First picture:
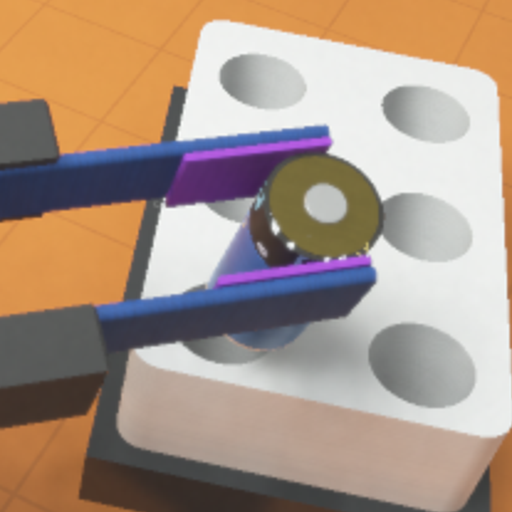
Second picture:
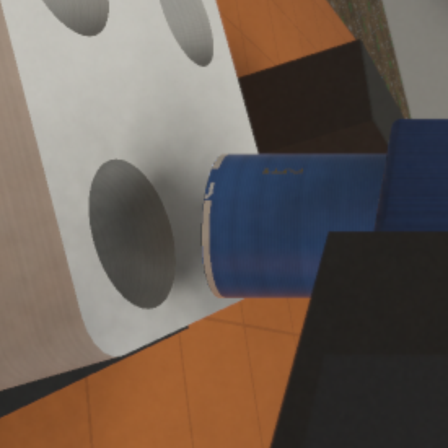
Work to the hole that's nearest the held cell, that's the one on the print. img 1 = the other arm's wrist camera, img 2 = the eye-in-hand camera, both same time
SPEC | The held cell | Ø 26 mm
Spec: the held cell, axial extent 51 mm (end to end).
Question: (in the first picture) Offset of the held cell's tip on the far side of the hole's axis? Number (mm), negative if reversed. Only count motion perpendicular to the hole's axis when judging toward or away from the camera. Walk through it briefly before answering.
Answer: The first picture: tip at (257, 302), hole at (223, 322)
The second picture: tip at (221, 224), hole at (135, 232)
Let g be the gap along the axis, d the offset away from the first picture's camera, and s the offset to the right in the first picture
s ≈ 6.5 mm
In the first picture it looks 7.0 mm out along the axis: 0.67 g + 0.74 d - 0.01 s = 7.0
In the second picture it looks 3.2 mm across the axis (down is positive): -0.99 d + 0.15 s = 3.2
Solving: g = 13.0 mm, d = -2.2 mm
Final answer: -2.2
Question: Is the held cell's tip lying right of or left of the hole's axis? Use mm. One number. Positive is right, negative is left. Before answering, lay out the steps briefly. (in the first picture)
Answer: Tip at (257, 302), hole at (223, 322)
Gap along the axis ≈ 12.9 mm
Pushed straight in, it lands at (247, 336)
Its miss has a component of 26.3 px right
Scale that way ≈ 4.02 px/mm
Offset = 26.3 / 4.02 = 6.5 mm
Final answer: 6.5
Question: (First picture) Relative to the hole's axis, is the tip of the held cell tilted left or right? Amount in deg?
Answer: 8° left
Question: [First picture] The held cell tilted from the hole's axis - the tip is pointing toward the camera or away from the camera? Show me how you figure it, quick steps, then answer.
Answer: Tip at (257, 302)
50 mm back along its center line: (324, 205)
If it were straight, that would be at (303, 146)
The difference has a component of 42.5 px toward the camera
At about 3.13 px/mm, that's 42.5 / 3.13 = 13.6 mm
Its rear end leans asin(13.6 / 50) = 16° that way, so its tip points away from the camera
Final answer: away
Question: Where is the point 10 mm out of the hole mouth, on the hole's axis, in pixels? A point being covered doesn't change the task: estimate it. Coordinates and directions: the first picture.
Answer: (231, 296)
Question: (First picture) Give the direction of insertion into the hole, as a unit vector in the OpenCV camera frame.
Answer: [-0.10, 0.67, 0.74]
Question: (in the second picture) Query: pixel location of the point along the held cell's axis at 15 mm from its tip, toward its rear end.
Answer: (303, 224)
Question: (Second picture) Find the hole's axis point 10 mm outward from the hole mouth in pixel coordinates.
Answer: (187, 217)
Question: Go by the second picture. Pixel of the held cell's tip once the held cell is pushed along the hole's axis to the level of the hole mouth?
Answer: (156, 244)
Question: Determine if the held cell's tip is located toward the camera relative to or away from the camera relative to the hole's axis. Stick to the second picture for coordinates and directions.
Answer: away
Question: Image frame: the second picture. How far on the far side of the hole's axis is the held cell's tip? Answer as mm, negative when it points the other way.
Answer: 6.2
